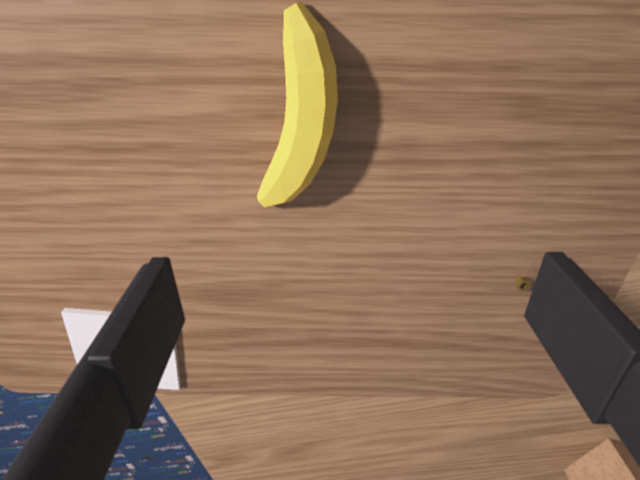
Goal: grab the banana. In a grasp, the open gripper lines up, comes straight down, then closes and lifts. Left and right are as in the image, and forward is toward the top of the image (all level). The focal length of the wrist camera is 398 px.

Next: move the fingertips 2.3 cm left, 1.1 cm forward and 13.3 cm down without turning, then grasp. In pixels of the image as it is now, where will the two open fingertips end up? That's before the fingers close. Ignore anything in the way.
(204, 130) and (392, 127)

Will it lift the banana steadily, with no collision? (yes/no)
yes
